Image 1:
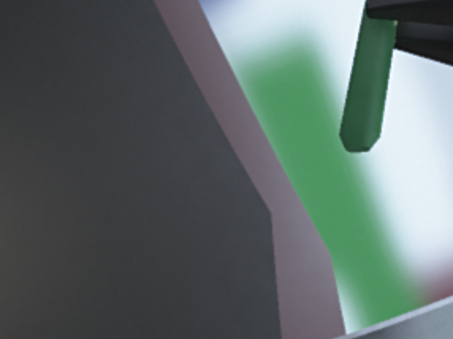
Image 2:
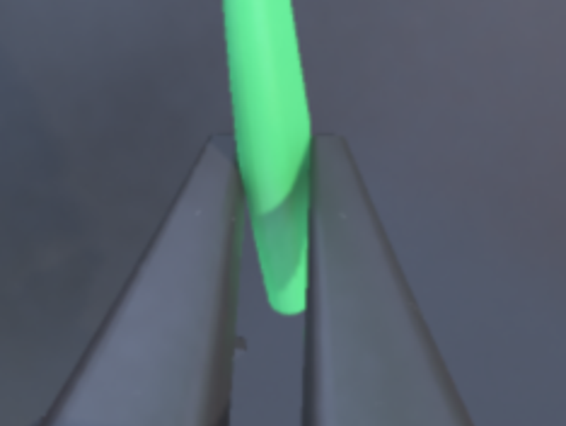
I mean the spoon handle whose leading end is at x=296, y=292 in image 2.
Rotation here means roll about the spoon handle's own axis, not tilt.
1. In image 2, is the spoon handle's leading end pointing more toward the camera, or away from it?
Away

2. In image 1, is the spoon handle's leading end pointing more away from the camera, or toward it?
Toward

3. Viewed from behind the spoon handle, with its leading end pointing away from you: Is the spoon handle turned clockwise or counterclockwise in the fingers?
Clockwise

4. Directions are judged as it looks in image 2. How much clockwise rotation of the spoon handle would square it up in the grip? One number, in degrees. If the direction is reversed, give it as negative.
-18.7
